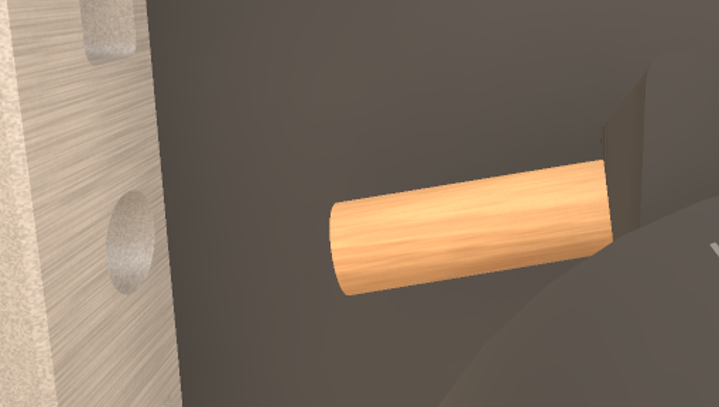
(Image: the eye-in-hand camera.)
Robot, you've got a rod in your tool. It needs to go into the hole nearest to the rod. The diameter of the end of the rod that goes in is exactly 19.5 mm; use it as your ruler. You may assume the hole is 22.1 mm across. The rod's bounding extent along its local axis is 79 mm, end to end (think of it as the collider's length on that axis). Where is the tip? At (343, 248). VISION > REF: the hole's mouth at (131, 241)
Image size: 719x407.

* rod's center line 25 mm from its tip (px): (460, 229)
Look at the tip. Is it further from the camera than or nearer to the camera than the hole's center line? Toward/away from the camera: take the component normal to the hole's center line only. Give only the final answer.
nearer
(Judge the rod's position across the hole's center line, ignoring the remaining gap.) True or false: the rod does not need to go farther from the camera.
False
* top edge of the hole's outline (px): (135, 190)
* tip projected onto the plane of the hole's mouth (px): (124, 250)
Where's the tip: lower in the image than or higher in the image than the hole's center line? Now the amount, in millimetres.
2 mm lower
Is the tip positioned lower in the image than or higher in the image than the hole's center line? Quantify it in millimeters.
2 mm lower
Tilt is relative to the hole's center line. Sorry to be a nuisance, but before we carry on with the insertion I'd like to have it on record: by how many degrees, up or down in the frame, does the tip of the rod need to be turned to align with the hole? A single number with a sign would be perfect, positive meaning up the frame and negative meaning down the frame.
+9°
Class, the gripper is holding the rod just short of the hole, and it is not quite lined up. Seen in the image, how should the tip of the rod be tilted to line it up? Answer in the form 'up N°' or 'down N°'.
up 9°
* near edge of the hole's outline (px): (106, 241)
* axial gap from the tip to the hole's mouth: 45 mm
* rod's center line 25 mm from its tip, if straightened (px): (462, 247)
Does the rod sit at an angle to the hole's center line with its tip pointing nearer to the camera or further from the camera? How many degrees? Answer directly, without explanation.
3° further
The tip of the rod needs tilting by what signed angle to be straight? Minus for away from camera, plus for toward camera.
+3°
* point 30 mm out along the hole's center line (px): (274, 241)
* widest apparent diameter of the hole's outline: 105 px
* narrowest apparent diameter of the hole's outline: 48 px
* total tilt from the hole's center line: 9°
